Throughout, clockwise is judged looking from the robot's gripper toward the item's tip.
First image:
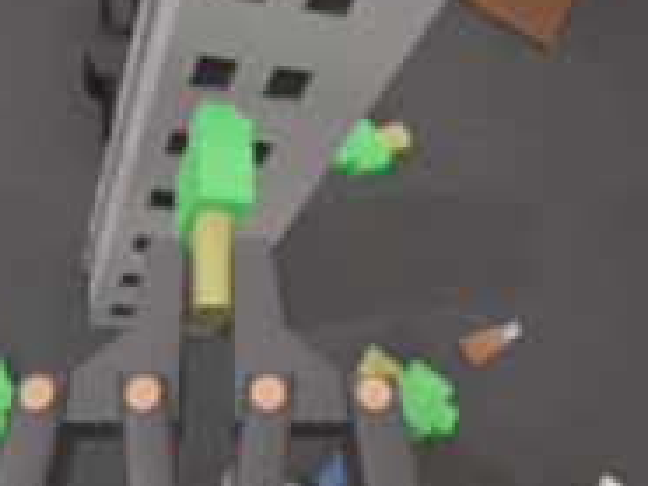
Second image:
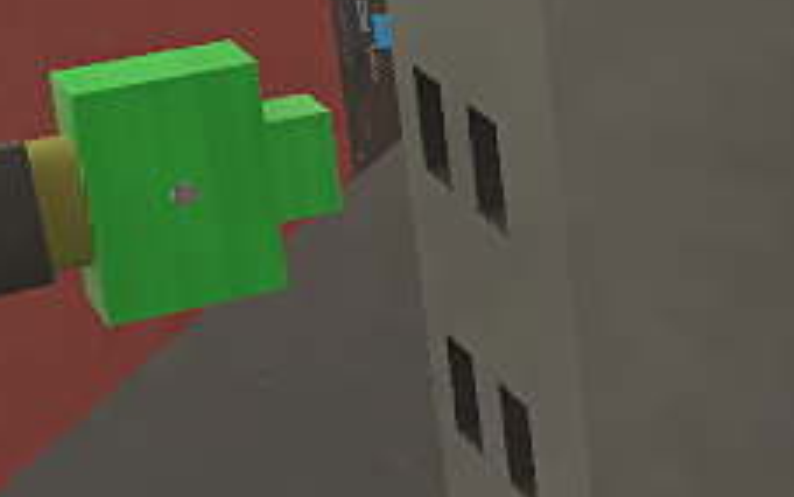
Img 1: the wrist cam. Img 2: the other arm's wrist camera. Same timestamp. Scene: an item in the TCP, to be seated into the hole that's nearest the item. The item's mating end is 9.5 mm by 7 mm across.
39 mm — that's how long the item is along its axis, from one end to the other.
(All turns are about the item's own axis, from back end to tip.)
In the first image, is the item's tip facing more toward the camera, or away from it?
away

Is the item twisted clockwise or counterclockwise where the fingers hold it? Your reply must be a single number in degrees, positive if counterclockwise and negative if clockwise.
-14

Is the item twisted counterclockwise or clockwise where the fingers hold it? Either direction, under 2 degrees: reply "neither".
clockwise
